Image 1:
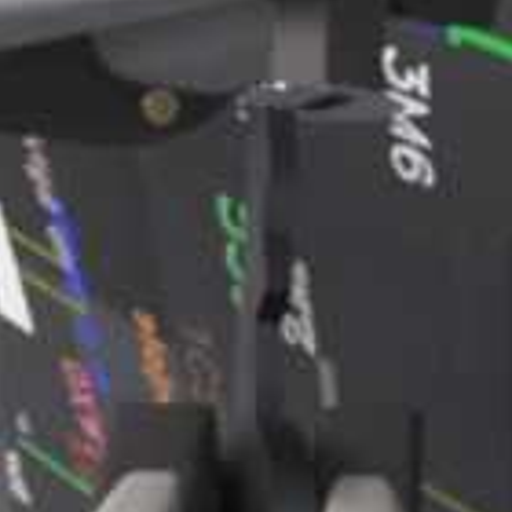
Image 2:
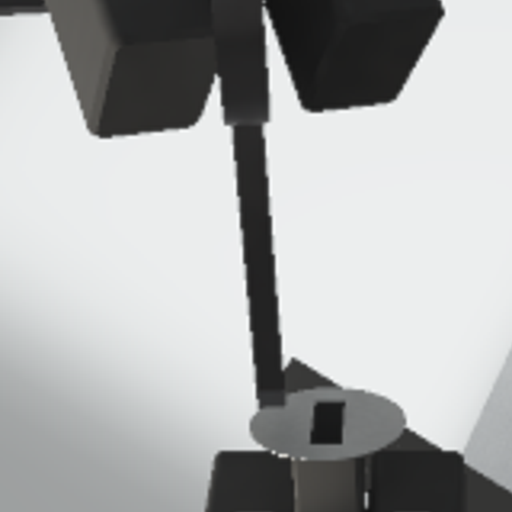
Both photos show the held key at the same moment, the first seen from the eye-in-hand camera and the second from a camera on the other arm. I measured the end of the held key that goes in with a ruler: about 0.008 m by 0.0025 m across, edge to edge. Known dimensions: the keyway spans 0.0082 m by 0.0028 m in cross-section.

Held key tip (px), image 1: (277, 109)
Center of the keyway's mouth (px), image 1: (325, 102)
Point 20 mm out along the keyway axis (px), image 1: (312, 335)
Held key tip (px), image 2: (271, 401)
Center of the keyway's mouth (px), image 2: (327, 422)
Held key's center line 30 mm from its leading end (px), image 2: (241, 53)
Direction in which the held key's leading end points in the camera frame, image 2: [0.01, 0.84, 0.55]
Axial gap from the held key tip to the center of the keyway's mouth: 1.5 mm
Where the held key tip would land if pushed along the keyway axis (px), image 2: (272, 416)
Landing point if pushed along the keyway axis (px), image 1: (277, 91)

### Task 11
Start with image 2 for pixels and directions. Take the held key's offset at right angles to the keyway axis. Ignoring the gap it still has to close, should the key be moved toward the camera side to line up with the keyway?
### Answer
Yes

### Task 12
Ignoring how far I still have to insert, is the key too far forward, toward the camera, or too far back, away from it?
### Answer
It's too far back.

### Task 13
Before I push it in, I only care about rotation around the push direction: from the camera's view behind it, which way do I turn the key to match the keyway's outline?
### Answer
Clockwise

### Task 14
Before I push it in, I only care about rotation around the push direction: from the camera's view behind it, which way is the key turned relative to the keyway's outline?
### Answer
Counterclockwise

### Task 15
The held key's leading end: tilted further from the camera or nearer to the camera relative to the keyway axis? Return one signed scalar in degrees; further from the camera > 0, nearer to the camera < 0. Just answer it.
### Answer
1

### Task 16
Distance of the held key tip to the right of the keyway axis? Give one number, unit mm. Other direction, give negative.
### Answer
-4.8

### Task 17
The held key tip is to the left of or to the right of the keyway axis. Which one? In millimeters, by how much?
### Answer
Left, 4.8 mm
